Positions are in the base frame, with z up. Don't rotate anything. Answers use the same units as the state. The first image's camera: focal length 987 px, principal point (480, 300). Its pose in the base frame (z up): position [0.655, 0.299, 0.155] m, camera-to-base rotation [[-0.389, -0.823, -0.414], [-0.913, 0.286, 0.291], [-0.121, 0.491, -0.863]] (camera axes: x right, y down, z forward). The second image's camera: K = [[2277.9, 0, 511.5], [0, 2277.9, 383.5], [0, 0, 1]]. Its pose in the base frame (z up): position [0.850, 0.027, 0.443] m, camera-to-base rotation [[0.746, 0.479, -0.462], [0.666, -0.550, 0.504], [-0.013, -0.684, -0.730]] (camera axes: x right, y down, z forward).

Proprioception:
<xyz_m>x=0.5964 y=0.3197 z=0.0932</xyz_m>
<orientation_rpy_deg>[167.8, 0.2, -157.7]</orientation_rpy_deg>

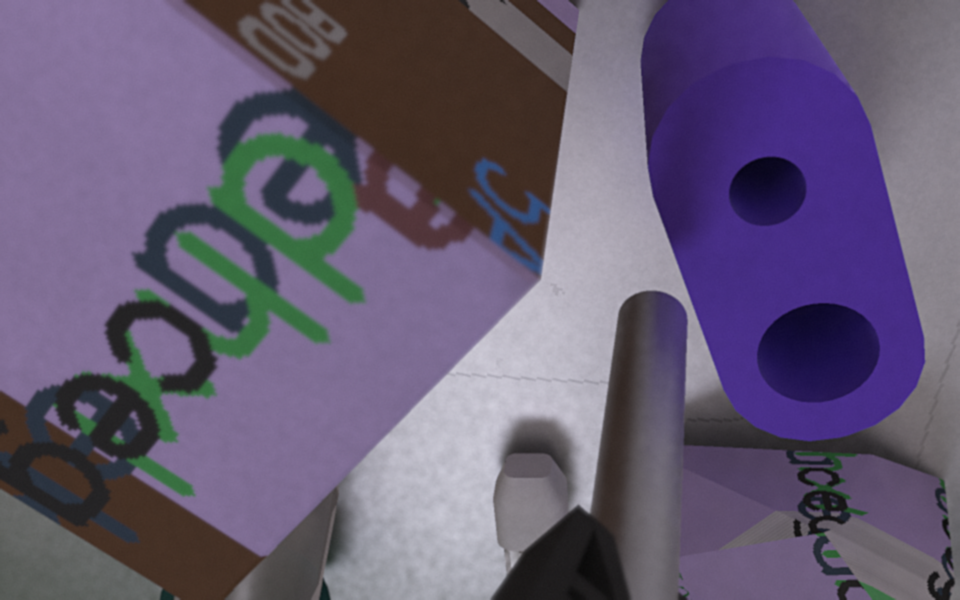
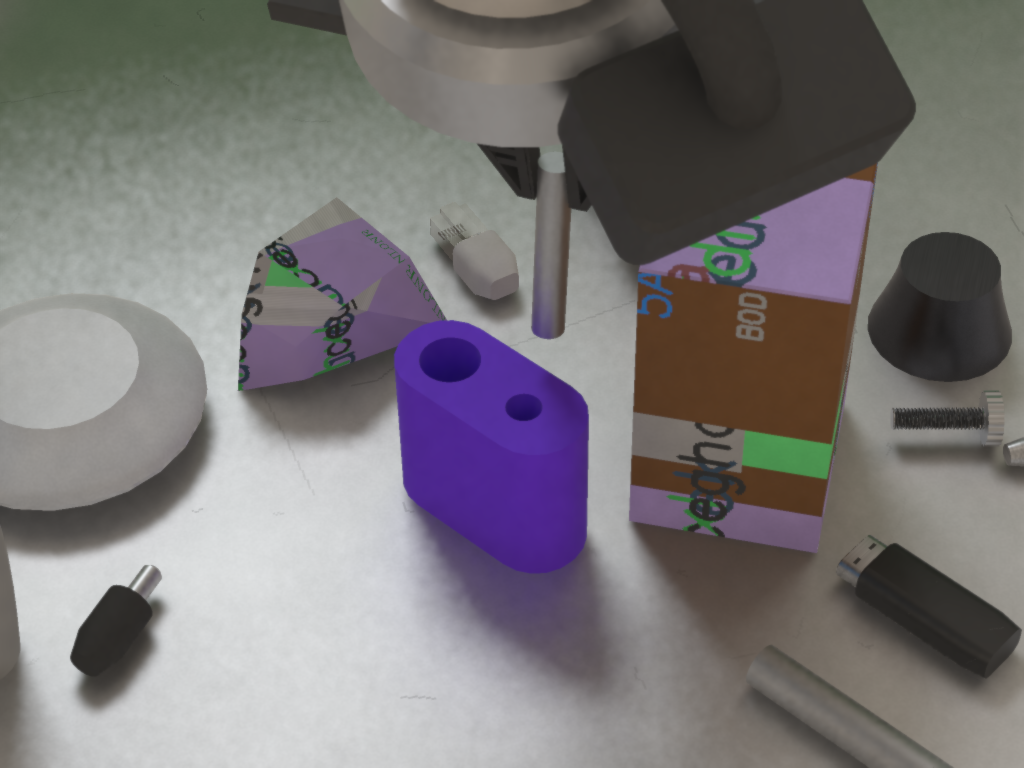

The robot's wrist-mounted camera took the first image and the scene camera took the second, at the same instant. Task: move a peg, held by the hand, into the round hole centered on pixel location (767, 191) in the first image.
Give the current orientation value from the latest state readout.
[167.8, 0.2, -157.7]
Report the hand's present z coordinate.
0.0932 m
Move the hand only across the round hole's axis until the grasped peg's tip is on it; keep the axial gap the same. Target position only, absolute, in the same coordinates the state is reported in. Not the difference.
x=0.6032 y=0.3031 z=0.0932
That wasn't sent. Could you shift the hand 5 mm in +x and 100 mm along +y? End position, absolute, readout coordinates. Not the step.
x=0.6014 y=0.4197 z=0.0932
